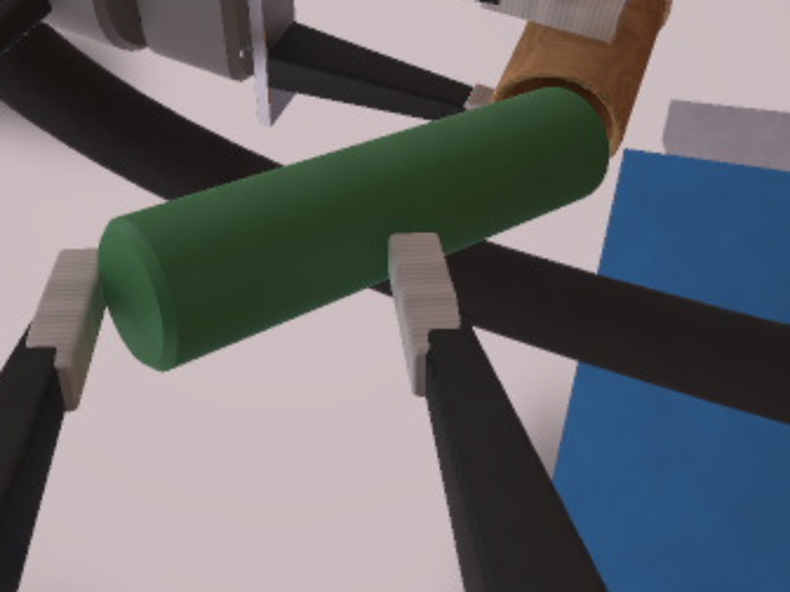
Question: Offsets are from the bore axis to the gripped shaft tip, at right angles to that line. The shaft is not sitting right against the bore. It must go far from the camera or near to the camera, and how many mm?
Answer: Far from the camera, by 8 mm.
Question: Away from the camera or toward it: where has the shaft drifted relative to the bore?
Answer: Toward it
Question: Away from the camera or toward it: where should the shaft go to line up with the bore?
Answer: Away from it
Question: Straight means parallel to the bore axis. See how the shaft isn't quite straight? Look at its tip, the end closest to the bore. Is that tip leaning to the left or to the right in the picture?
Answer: Right
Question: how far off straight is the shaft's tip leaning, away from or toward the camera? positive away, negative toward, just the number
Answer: +15°
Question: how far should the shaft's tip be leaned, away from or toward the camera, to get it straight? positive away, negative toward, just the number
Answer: -15°
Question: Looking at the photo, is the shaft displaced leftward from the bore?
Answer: No
